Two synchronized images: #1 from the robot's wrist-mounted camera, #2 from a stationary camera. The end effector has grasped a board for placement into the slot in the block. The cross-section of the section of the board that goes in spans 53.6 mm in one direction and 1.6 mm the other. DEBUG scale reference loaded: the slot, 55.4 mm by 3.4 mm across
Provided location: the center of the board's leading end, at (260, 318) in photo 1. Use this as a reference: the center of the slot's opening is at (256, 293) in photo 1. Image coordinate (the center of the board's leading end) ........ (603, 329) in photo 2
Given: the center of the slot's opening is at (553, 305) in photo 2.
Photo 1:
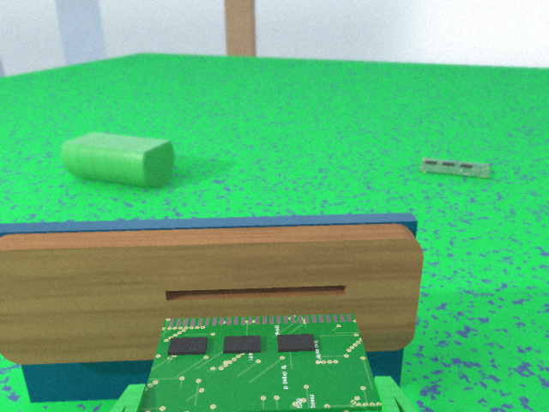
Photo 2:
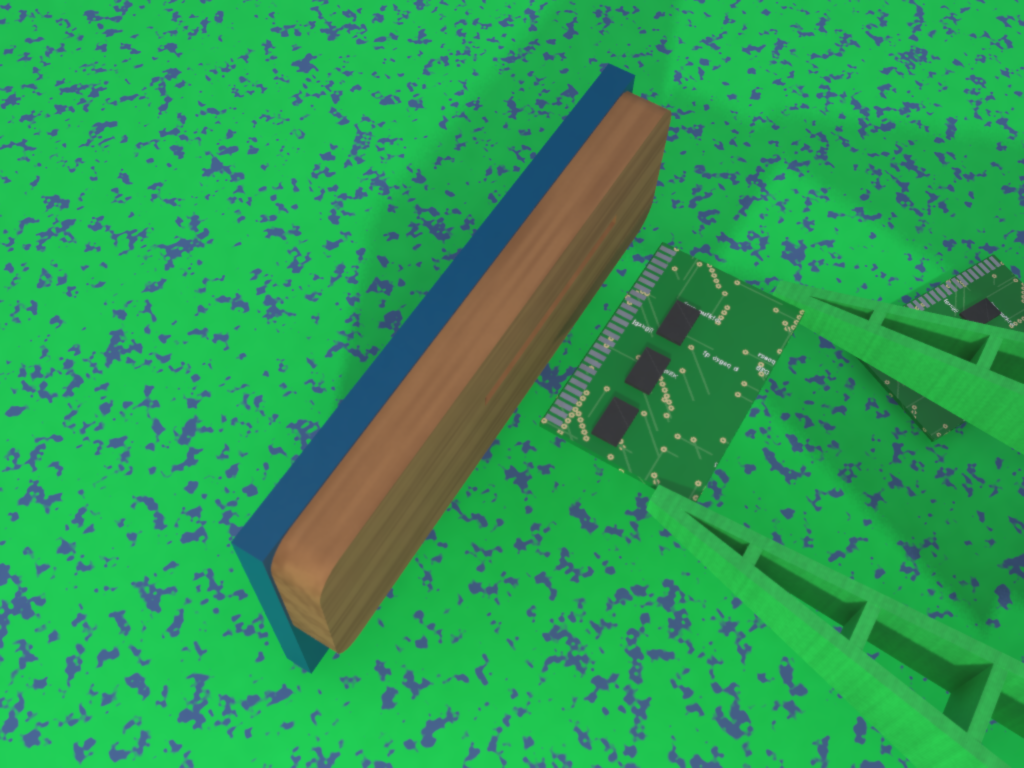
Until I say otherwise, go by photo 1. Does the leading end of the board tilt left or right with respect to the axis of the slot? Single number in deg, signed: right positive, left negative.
0
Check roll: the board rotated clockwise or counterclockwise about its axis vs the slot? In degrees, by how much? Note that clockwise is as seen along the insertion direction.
clockwise, 1 degree
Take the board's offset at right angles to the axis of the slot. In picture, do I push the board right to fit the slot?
No
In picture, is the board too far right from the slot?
Yes
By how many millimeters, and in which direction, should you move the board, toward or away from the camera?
0.8 mm toward the camera
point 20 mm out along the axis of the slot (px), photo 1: (257, 334)
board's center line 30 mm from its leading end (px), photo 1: (261, 397)
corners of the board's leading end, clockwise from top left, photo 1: (167, 318), (350, 313), (350, 317), (168, 322)
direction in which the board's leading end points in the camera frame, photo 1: [-0.05, -0.38, 0.93]
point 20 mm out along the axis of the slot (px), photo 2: (637, 348)
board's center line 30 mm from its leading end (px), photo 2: (731, 395)
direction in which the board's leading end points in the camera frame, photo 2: [-0.86, -0.46, 0.23]
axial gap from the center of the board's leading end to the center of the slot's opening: 11.6 mm
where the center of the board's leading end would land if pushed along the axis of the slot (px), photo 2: (555, 304)
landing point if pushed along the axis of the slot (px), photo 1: (259, 295)
